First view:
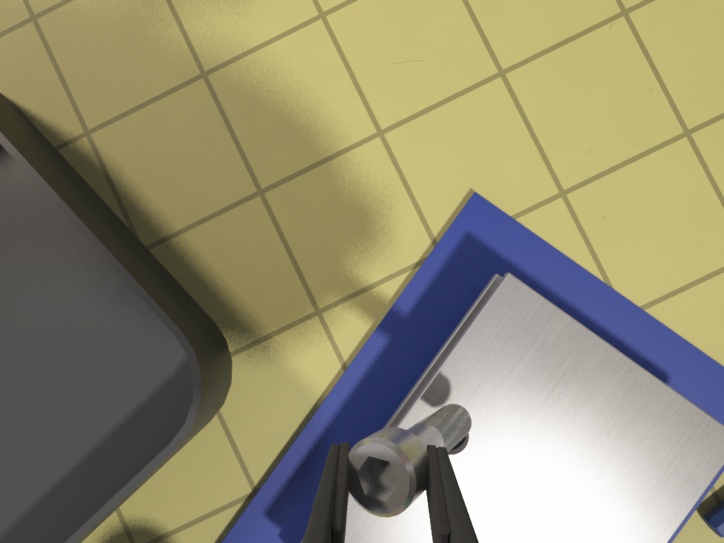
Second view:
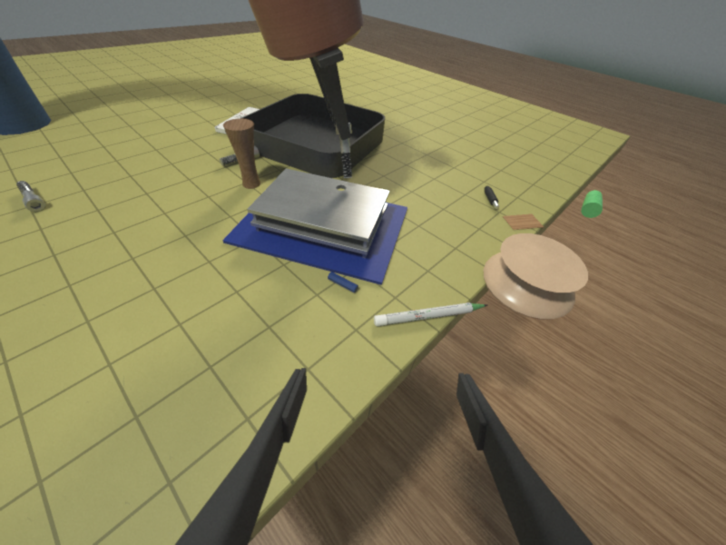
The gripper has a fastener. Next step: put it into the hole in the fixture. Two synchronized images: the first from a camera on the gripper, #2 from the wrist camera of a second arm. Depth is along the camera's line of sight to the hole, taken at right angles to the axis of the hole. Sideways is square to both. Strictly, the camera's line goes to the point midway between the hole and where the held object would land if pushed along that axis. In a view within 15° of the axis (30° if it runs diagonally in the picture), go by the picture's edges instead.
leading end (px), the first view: (455, 420)
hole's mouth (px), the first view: (450, 436)
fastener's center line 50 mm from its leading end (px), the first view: (381, 475)
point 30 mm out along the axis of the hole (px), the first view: (466, 470)
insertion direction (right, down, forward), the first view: [0.04, 0.03, 1.00]
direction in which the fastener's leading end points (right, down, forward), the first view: [0.46, 0.03, 0.89]
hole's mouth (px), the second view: (341, 187)
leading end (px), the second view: (348, 177)
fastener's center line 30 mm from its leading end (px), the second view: (345, 146)
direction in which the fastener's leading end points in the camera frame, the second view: [0.08, 0.91, 0.40]
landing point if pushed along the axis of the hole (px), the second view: (347, 186)
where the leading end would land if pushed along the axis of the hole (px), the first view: (449, 411)

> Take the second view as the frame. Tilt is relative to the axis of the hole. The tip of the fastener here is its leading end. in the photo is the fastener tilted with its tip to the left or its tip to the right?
right

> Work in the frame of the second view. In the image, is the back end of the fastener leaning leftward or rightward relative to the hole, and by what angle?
Leftward, 7°

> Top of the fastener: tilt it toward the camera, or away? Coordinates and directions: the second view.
Toward

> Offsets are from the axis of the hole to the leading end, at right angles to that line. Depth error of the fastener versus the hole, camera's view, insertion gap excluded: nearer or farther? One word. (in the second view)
farther

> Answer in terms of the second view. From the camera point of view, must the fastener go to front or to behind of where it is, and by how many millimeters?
To front, 2.5 mm

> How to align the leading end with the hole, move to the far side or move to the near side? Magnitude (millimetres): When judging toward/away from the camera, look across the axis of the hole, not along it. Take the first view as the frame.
far side, 6.7 mm

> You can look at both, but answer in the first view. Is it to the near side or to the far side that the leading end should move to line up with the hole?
far side
